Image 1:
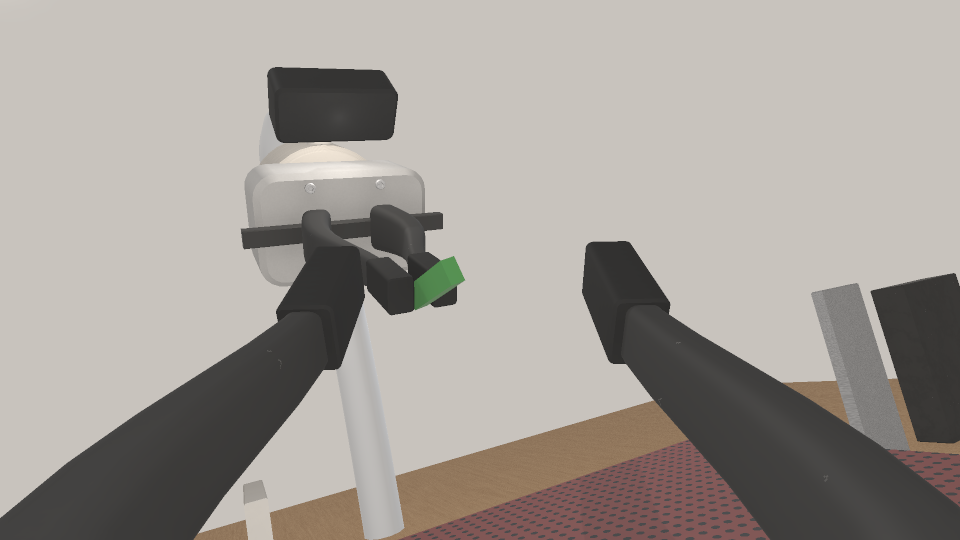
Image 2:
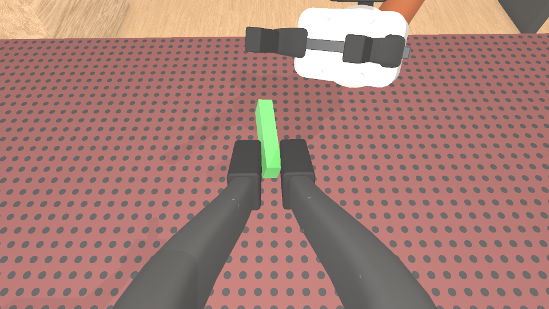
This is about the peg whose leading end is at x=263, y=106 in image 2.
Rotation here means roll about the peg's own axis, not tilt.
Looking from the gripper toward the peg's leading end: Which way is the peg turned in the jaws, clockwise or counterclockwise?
Clockwise
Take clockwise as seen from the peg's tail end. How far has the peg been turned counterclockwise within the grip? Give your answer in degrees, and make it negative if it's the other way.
-12.0
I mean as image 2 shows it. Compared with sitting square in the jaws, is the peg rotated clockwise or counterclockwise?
Clockwise
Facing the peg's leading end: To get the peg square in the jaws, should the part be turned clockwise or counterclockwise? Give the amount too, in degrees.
12.0° clockwise
